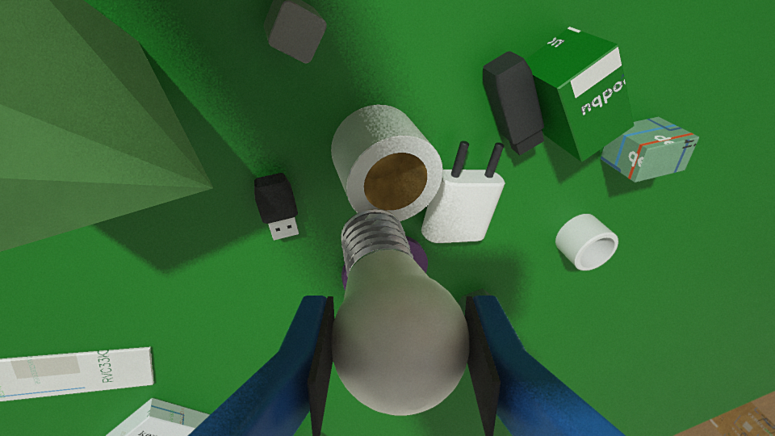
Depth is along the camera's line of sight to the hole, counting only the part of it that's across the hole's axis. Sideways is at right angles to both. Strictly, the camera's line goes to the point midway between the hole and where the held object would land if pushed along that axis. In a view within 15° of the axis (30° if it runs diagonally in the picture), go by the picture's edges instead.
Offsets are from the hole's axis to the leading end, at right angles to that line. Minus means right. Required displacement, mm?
-18 mm

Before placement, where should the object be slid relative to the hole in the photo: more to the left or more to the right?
It should be slid more to the right.

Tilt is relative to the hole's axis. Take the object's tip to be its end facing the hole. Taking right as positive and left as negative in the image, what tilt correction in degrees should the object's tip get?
-6°

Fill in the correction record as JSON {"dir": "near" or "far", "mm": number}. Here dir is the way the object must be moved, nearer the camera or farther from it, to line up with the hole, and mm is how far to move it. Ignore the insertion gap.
{"dir": "near", "mm": 14}
